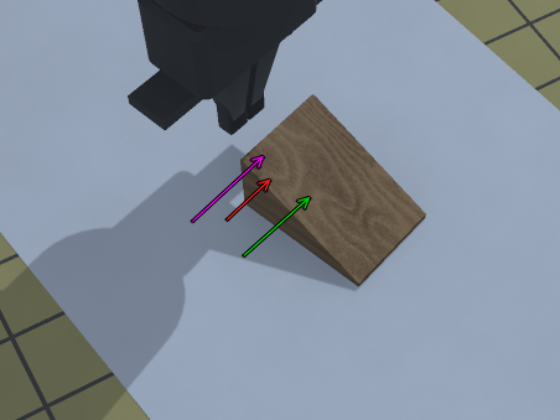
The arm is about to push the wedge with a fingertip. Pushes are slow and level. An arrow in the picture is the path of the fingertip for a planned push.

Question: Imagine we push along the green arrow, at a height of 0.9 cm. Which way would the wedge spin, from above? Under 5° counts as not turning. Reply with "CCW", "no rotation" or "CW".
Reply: no rotation
